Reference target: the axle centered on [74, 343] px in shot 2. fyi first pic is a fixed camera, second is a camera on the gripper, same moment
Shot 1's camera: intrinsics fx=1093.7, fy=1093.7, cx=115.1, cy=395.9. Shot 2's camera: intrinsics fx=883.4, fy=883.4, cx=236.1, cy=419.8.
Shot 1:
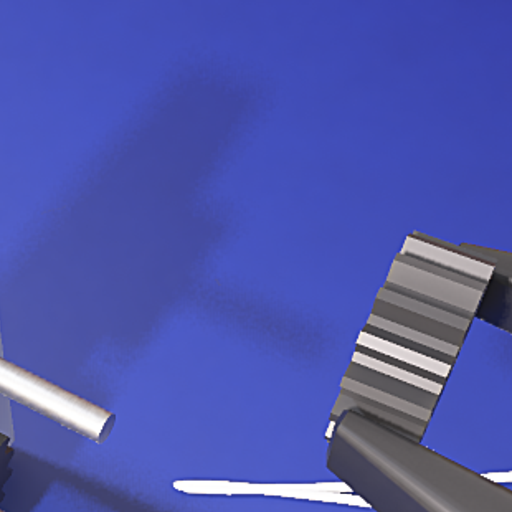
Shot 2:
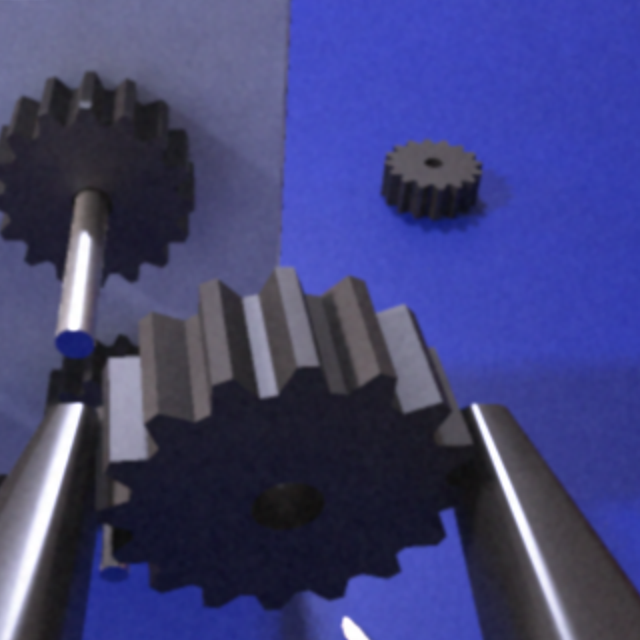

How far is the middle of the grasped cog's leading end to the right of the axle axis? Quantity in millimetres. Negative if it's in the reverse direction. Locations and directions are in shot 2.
29.5
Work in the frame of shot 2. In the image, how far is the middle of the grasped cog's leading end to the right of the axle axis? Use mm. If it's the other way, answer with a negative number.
29.5
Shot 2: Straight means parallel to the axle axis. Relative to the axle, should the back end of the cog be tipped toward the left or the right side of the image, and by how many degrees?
Toward the left side, 3.5 degrees
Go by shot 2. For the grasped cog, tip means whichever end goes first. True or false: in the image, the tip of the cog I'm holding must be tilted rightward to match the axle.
True
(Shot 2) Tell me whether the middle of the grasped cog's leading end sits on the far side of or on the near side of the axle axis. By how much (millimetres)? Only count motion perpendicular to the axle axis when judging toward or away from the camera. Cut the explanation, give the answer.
26.1 mm to the near side
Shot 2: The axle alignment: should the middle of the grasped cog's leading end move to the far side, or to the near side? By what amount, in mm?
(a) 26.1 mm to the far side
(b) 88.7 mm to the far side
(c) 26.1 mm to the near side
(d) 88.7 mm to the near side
a
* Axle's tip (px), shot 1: x=106, y=428
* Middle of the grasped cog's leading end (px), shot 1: x=370, y=337
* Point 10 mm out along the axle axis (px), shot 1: x=147, y=449
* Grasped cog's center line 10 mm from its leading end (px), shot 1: x=419, y=356
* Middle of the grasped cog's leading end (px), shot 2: x=269, y=407
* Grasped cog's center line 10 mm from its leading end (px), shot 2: x=280, y=465
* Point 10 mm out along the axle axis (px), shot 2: x=69, y=381
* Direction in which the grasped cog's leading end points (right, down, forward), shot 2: [-0.11, -0.72, 0.69]
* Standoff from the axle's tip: 41.3 mm
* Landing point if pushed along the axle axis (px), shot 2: x=251, y=227
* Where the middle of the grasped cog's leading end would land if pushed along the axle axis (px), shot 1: x=186, y=257
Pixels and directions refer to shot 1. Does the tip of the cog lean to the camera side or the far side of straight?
It leans to the camera side, by 2.2°.
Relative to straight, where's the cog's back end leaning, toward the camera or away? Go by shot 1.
It's leaning away from the camera.
